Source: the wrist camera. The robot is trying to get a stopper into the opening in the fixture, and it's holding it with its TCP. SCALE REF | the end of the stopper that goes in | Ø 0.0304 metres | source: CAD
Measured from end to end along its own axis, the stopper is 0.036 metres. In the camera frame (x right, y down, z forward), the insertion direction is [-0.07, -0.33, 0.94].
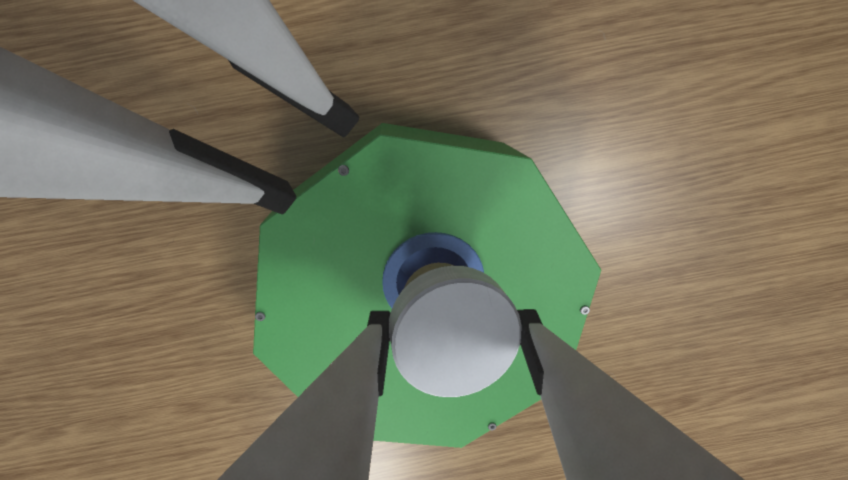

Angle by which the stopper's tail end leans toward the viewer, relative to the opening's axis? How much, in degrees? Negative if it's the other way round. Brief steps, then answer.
Leading end at [437, 295]
30 mm back along its center line: [454, 333]
If it were straight, that would be at [446, 336]
The difference has a component of 1.4 px toward the viewer
At about 2.63 px/mm, that's 1.4 / 2.63 = 0.5 mm
Its tail end leans asin(0.5 / 30) = 1° that way, so its leading end points away from the viewer
Answer: 1
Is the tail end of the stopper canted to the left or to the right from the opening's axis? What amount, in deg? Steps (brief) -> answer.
Leading end at [437, 295]
30 mm back along its center line: [454, 333]
If it were straight, that would be at [446, 336]
The difference has a component of 8.7 px to the right
At about 3.04 px/mm, that's 8.7 / 3.04 = 2.9 mm
Its tail end leans asin(2.9 / 30) = 6° that way, so its leading end points to the left
Answer: 6° right
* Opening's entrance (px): [434, 282]
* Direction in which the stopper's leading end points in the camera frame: [-0.16, -0.29, 0.94]
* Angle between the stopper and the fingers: 10°
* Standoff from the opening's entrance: 11.3 mm
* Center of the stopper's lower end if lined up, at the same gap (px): [436, 294]
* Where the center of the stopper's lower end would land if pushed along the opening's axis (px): [434, 283]
